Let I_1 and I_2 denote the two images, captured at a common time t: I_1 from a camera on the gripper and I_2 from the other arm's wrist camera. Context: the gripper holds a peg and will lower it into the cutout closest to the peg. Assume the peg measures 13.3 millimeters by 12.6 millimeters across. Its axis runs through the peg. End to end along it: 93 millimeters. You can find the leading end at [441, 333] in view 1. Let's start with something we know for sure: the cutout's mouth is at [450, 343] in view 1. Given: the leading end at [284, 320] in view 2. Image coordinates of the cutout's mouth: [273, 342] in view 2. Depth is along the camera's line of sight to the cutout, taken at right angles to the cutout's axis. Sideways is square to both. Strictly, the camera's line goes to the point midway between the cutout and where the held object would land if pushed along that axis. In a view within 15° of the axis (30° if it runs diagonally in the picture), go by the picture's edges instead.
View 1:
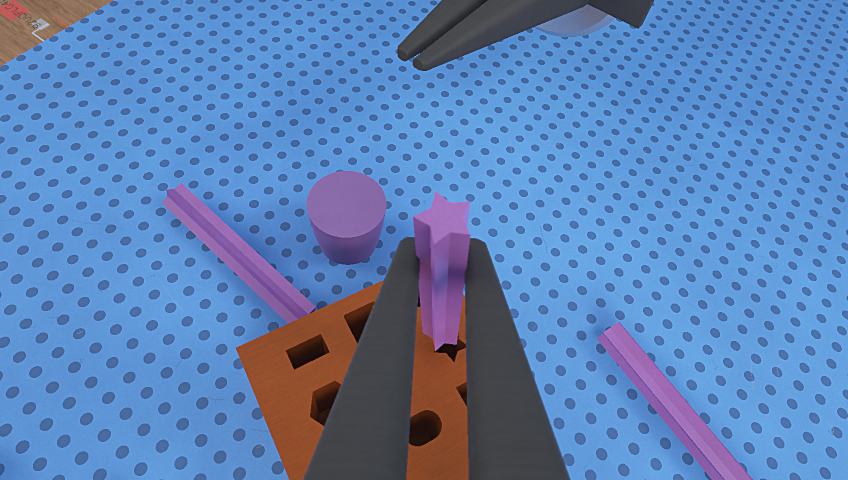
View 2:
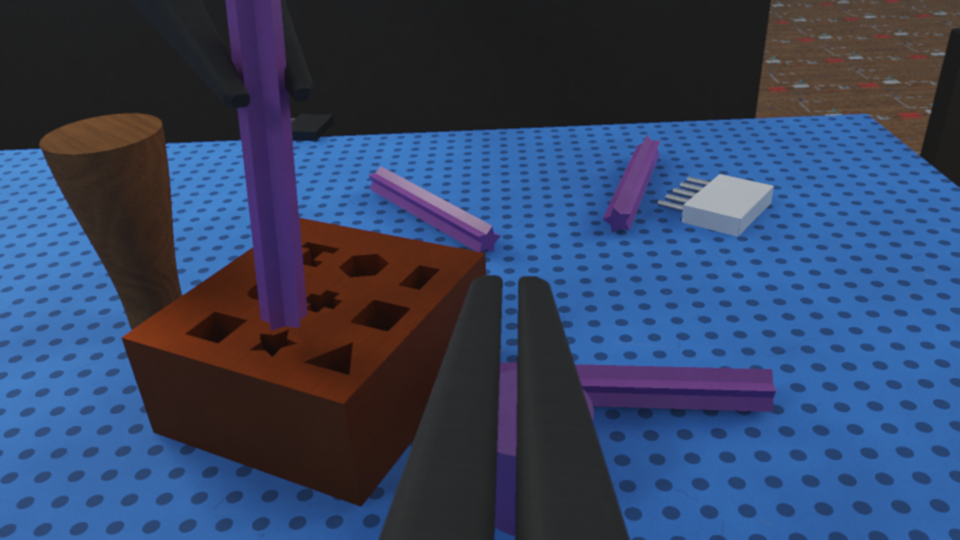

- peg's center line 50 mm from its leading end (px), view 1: [442, 286]
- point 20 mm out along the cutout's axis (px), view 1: [457, 325]
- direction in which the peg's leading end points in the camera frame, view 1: [0.03, 0.44, 0.90]
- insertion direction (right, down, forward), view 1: [-0.09, 0.49, 0.86]
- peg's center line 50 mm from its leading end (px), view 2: [268, 152]
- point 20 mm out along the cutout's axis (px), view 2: [260, 284]
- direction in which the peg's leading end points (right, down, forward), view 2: [-0.01, 0.92, 0.39]
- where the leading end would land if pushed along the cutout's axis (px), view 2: [288, 339]
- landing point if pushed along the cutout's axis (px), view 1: [439, 339]
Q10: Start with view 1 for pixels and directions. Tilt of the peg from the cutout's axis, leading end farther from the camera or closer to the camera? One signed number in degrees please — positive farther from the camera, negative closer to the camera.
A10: +6.2
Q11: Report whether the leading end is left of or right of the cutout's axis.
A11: left
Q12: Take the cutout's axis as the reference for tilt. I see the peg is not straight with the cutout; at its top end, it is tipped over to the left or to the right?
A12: It is tipped to the left.
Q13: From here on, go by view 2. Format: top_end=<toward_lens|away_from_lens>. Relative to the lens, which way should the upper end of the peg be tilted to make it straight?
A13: top_end=toward_lens
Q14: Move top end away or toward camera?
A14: toward
